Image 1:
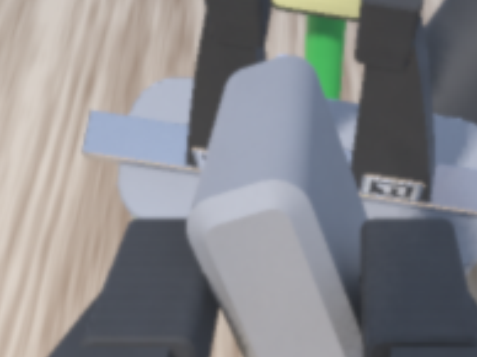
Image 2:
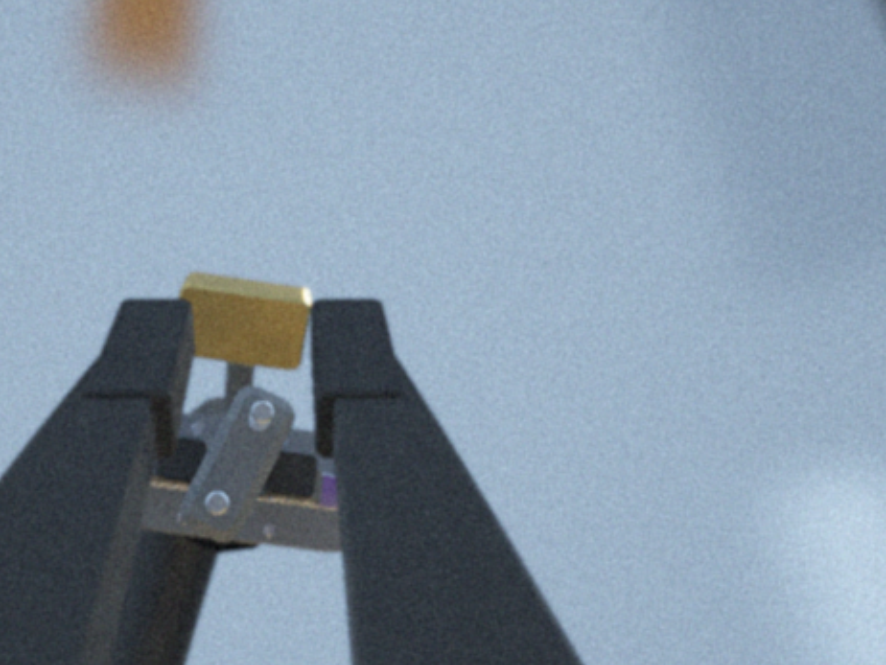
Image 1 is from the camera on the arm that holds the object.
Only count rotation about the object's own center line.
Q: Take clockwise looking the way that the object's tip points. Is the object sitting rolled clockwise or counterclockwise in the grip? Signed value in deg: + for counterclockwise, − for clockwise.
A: 18.5
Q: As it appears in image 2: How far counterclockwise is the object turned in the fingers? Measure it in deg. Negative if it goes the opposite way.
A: -18.5
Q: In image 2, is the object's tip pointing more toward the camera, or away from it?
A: Toward
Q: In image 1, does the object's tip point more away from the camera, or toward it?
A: Away
